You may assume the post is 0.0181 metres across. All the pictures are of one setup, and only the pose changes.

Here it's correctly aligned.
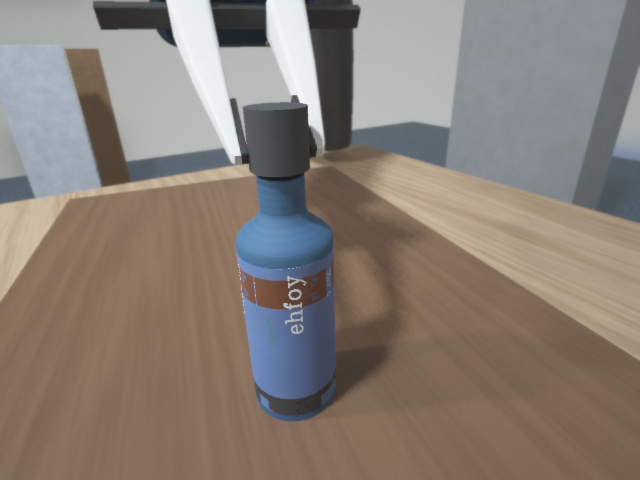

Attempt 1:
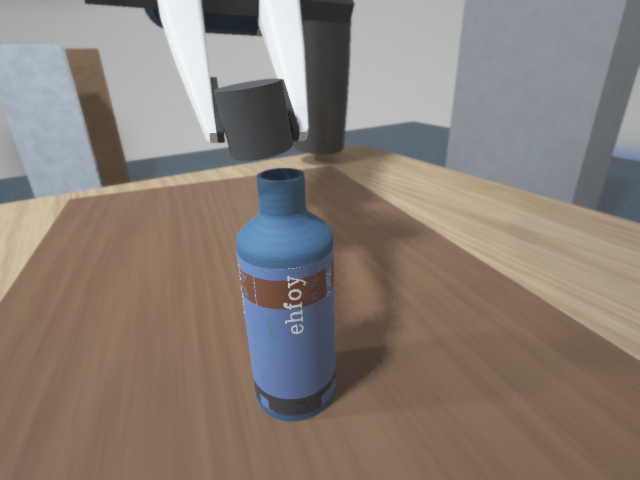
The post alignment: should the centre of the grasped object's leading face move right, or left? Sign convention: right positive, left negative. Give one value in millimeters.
5.8
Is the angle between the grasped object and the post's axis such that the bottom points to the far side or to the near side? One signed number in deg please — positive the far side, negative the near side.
2
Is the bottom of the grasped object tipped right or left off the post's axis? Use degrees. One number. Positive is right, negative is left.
7
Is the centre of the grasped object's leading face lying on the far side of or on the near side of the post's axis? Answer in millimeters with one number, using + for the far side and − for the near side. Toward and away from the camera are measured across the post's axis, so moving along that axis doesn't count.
-0.9
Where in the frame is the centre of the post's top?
[280, 174]
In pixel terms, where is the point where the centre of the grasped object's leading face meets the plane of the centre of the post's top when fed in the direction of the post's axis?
[264, 175]
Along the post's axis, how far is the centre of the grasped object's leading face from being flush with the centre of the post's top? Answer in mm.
9.5 mm

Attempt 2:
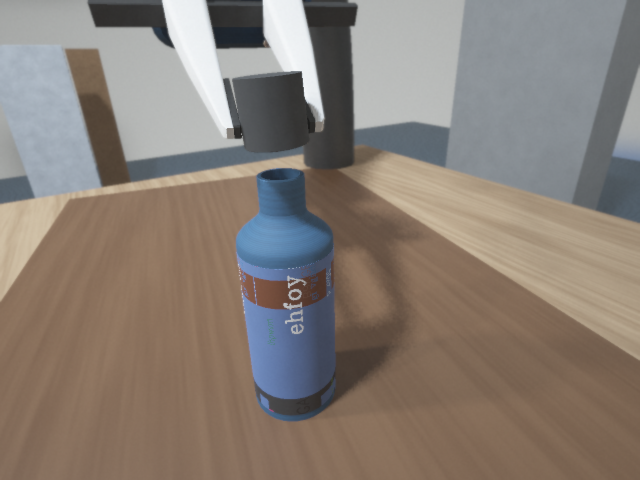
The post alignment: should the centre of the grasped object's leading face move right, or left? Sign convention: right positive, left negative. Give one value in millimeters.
0.4
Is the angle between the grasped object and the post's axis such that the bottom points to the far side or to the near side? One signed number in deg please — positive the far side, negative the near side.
1
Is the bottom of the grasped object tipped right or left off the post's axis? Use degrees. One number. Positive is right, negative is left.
4
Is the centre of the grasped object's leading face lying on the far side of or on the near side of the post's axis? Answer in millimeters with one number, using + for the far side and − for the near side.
-5.5
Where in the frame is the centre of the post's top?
[280, 174]
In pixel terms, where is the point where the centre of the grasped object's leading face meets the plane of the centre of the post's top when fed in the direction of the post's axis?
[279, 178]
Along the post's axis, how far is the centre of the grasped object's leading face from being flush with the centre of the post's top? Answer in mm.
12.4 mm

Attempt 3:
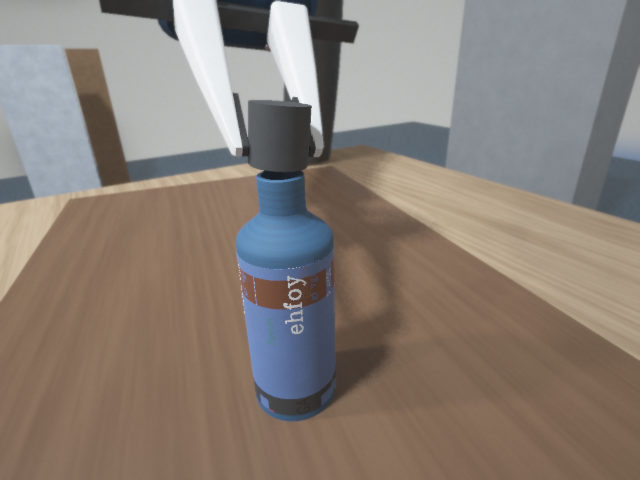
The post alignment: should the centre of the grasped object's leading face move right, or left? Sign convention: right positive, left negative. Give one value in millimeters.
0.6
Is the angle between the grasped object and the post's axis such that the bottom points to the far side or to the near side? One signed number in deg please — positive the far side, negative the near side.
-2
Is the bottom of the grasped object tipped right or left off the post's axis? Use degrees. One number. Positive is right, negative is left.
-6
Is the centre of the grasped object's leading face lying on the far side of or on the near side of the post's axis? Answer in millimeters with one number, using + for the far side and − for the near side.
3.6
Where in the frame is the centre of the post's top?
[280, 174]
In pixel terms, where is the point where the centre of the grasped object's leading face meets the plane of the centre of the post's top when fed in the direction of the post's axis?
[278, 171]
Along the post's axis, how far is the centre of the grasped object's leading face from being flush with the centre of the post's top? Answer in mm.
2.6 mm

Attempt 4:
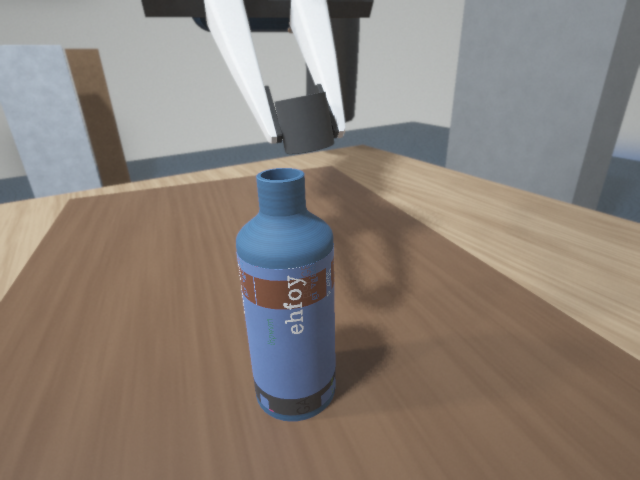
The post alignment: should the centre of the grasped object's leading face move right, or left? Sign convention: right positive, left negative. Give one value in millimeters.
-12.6
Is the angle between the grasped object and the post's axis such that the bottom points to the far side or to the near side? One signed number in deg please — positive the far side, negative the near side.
-5
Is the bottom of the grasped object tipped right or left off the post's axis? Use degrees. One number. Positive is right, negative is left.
9
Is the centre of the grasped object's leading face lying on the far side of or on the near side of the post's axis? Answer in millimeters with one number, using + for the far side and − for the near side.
31.7
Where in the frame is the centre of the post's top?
[280, 174]
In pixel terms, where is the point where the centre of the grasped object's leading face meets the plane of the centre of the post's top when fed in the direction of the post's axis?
[310, 152]
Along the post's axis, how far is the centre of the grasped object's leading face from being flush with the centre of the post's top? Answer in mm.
2.1 mm

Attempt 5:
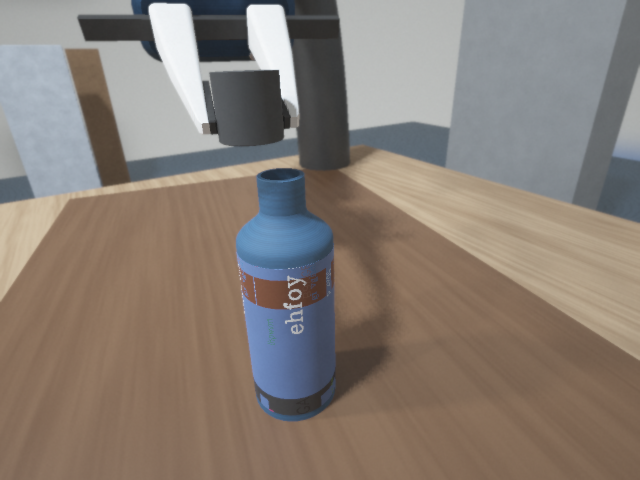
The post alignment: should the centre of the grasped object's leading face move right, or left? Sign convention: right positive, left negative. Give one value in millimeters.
9.0
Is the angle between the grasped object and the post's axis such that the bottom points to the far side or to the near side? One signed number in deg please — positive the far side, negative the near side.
-1
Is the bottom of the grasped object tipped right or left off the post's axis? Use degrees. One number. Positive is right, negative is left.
1
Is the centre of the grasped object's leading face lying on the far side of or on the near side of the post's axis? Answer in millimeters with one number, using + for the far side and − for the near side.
-1.7
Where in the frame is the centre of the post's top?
[280, 174]
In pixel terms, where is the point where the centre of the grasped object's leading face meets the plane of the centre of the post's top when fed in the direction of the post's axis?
[256, 177]
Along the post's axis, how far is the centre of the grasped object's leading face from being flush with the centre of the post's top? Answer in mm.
13.6 mm
